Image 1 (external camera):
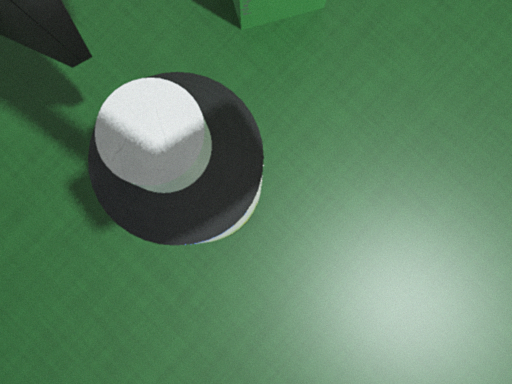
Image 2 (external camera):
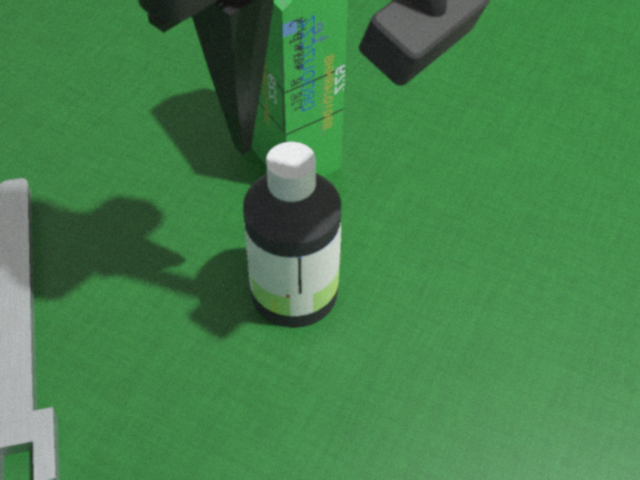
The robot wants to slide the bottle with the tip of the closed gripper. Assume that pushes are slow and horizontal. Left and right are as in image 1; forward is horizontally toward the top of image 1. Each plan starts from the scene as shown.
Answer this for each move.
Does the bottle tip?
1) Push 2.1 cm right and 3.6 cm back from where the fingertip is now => Yes.
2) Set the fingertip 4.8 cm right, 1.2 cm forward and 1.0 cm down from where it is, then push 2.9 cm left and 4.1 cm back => Yes.
